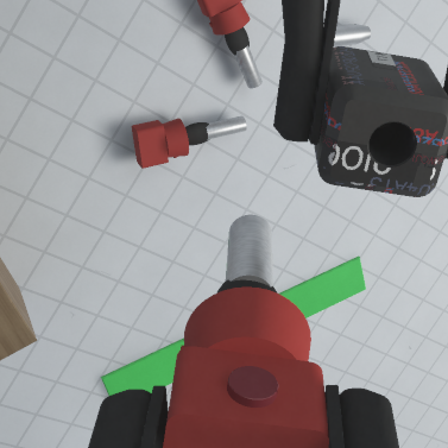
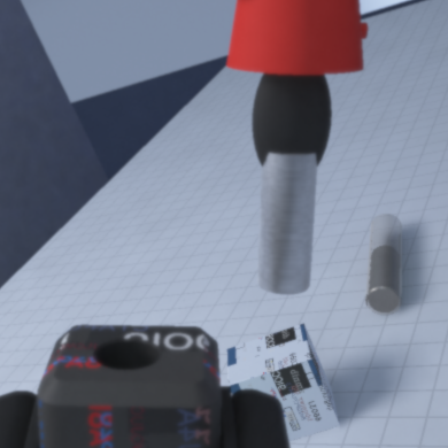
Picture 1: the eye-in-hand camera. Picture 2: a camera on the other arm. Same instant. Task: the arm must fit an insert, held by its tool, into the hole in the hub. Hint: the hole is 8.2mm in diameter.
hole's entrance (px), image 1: (392, 144)
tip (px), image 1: (250, 232)
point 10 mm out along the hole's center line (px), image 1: (401, 168)
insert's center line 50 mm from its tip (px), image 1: (245, 420)
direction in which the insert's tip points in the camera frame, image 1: [-0.01, -0.47, 0.89]
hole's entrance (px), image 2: (127, 353)
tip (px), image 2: (283, 285)
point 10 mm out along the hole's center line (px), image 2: (126, 280)
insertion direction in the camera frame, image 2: [0.00, 0.96, 0.28]
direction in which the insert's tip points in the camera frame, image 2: [-0.01, 0.96, 0.28]
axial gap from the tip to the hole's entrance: 0.0010 m
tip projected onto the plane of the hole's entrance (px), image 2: (283, 291)
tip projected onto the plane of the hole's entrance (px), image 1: (250, 229)
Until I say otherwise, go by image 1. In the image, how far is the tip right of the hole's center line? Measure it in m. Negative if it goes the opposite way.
-0.0276
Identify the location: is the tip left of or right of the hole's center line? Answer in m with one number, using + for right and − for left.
-0.0276
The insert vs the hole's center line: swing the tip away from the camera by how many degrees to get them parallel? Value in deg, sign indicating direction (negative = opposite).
0
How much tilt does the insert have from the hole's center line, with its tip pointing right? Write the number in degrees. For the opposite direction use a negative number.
0
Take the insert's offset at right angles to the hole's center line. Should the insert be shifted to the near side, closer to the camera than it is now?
Yes
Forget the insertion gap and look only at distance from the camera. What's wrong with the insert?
Too far from the camera.
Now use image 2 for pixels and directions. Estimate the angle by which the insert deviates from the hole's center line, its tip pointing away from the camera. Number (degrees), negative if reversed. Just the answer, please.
0
